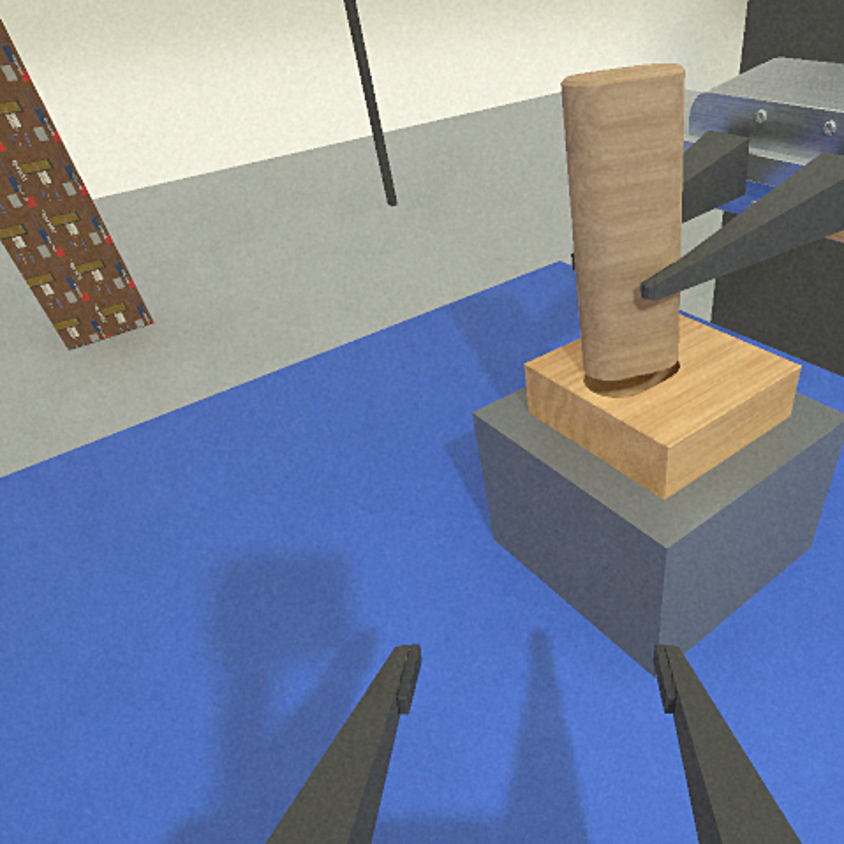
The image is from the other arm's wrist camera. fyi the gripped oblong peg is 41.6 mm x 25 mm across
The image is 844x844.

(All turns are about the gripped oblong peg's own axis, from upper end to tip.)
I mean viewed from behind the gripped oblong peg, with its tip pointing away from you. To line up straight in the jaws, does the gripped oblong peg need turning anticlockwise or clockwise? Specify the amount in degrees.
26° anticlockwise

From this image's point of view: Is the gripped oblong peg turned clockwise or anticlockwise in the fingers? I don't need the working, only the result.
clockwise
